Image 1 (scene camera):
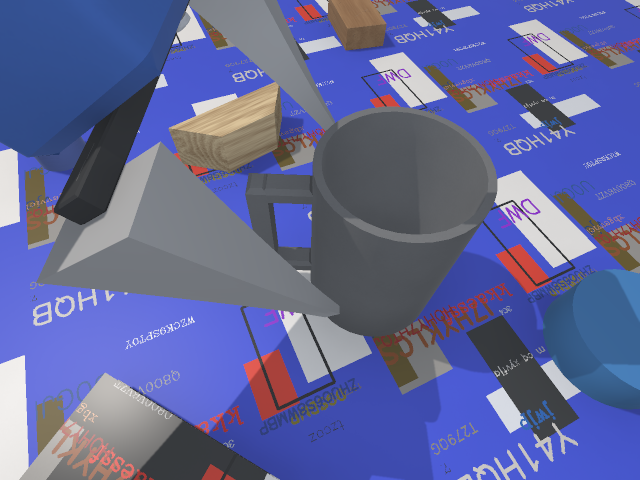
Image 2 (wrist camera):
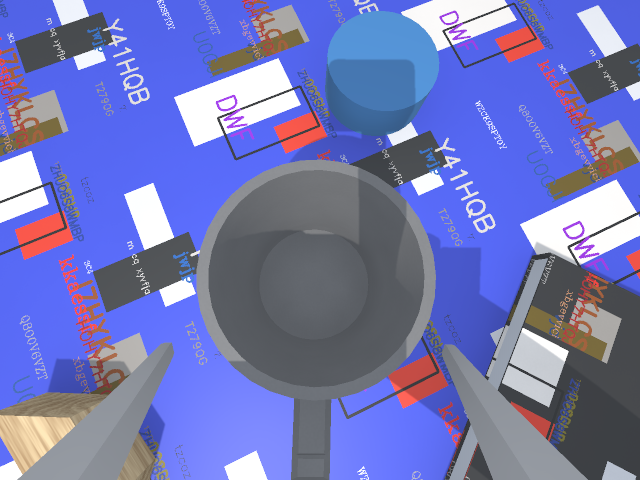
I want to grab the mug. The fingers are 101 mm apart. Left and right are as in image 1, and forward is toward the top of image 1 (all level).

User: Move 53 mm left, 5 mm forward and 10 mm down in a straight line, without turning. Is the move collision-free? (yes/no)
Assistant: yes
